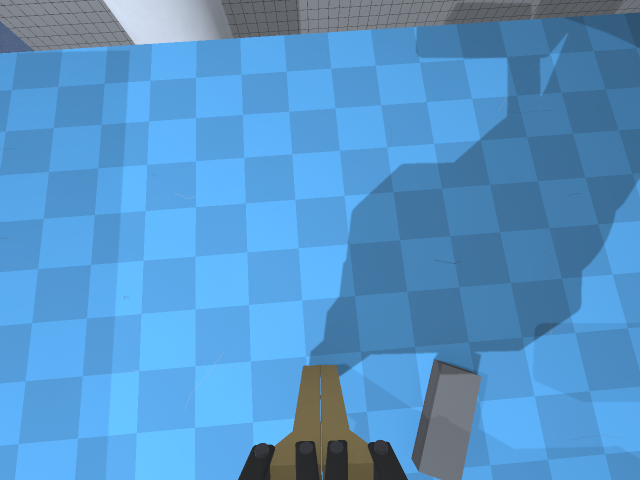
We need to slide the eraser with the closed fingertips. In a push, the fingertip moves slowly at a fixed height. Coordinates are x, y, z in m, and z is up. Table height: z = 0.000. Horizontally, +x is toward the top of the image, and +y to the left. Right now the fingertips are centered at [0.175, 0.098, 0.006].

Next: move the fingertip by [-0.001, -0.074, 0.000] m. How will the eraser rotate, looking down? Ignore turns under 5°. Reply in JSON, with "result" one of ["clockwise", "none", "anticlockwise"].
{"result": "clockwise"}
